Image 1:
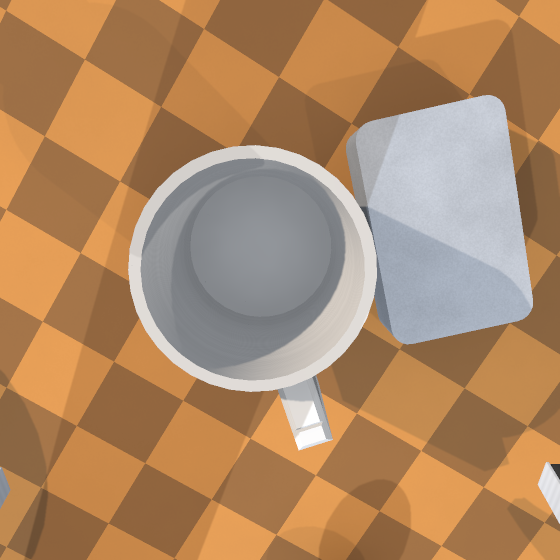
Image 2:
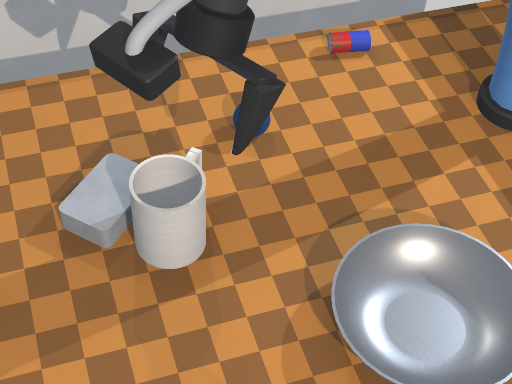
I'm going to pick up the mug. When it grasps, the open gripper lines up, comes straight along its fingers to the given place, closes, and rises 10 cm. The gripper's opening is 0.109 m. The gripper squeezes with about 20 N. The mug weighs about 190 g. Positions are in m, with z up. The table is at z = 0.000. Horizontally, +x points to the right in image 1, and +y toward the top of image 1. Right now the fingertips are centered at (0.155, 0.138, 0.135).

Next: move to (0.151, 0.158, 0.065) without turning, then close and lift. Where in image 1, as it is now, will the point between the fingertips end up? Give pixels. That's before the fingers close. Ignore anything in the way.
(262, 309)

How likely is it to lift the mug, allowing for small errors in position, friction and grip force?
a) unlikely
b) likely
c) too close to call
b

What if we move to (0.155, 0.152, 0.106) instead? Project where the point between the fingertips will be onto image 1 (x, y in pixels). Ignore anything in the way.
(275, 364)

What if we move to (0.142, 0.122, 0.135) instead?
(210, 547)

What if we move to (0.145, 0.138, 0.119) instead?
(230, 439)

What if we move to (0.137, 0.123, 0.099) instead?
(209, 455)
